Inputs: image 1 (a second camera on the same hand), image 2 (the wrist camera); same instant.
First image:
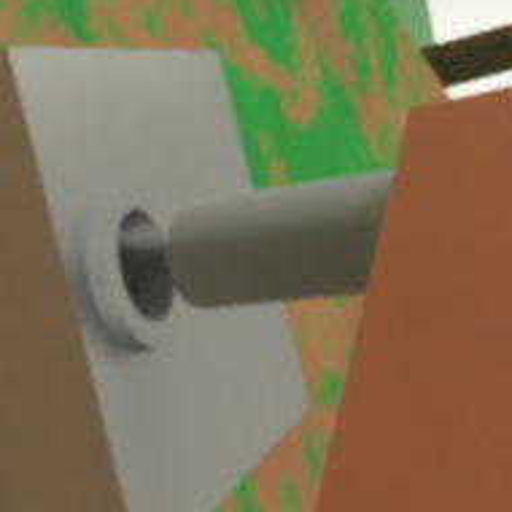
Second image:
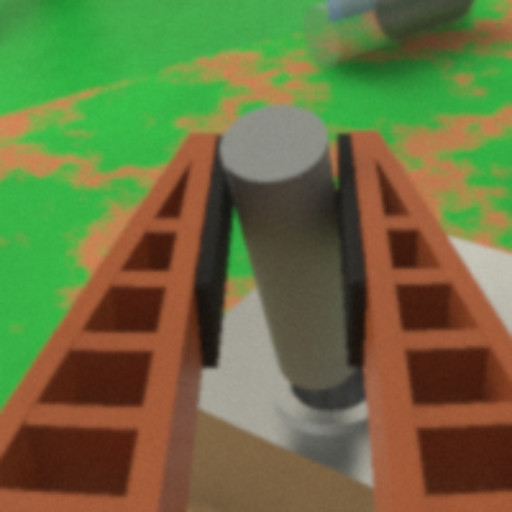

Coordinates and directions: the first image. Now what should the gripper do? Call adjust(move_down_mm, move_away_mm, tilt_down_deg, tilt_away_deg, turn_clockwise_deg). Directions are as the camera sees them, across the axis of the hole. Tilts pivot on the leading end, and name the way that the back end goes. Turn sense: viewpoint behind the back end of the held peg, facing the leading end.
adjust(-0.3, 4.3, -6, 15, 0)
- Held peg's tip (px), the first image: (201, 253)
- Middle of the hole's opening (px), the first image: (146, 265)
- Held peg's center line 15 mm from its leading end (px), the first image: (294, 242)
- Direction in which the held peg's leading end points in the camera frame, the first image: [-0.89, 0.16, 0.43]
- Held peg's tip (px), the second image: (318, 354)
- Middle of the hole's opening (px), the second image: (333, 381)
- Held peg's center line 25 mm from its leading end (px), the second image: (300, 270)
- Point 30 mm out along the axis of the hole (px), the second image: (326, 253)
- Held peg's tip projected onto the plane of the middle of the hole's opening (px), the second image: (320, 394)
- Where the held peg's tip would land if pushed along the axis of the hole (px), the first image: (133, 270)
